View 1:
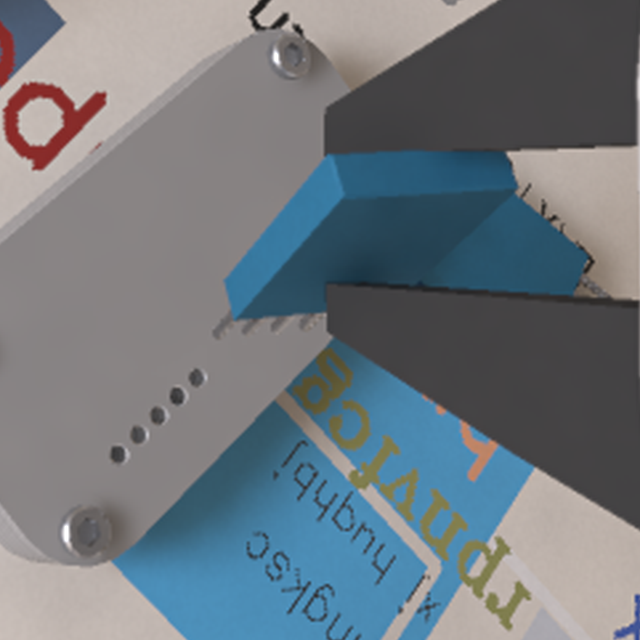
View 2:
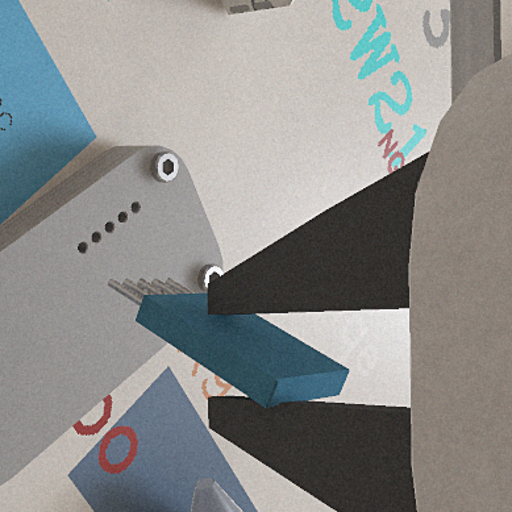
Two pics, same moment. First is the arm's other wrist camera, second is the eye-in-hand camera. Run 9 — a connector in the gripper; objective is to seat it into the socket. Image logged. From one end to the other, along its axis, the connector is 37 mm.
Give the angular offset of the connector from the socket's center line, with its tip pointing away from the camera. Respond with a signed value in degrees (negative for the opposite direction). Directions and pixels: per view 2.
-9
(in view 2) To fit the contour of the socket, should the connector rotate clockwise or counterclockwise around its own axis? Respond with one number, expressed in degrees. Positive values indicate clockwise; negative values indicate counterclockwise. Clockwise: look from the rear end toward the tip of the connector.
-35
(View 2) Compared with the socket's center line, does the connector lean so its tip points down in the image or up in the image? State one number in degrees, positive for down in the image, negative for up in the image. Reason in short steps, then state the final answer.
Tip at [140, 281]
30 mm back along its center line: [274, 366]
If it were straight, that would be at [271, 305]
The difference has a component of 61.3 px down in the image
At about 6.84 px/mm, that's 61.3 / 6.84 = 9.0 mm
Its rear end leans asin(9.0 / 30) = 17° that way, so its tip points up in the image
=> -17
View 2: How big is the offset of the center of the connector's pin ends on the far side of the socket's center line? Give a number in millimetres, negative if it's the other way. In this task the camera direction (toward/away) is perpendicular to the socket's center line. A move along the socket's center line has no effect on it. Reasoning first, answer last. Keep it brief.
View 2: tip at [140, 281], socket at [109, 227]
View 1: tip at [276, 328], socket at [159, 415]
Let g be the gap along the axis, d the offset away from view 2's camera, and s the offset downward in view 2
s ≈ 8.7 mm
In view 2 it looks 6.2 mm out along the axis: 0.61 g + 0.79 d - 0.03 s = 6.2
In view 1 it looks 13.7 mm out along the axis: 0.48 g - 0.88 d + 0.06 s = 13.7
Solving: g = 17.6 mm, d = -5.4 mm
=> -5.4
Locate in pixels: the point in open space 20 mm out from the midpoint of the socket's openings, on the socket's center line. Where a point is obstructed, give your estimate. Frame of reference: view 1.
[248, 407]
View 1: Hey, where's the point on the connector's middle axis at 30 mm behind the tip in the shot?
[393, 204]
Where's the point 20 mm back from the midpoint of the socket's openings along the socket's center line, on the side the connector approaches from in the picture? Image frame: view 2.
[180, 235]
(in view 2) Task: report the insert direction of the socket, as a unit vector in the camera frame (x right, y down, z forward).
[-0.58, -0.14, 0.80]
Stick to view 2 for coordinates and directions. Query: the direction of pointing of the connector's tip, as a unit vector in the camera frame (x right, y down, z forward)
[-0.63, -0.44, 0.64]
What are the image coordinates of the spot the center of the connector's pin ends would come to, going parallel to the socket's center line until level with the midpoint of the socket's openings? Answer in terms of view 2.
[79, 270]
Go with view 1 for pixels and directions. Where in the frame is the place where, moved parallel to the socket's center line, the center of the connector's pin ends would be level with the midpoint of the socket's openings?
[196, 341]
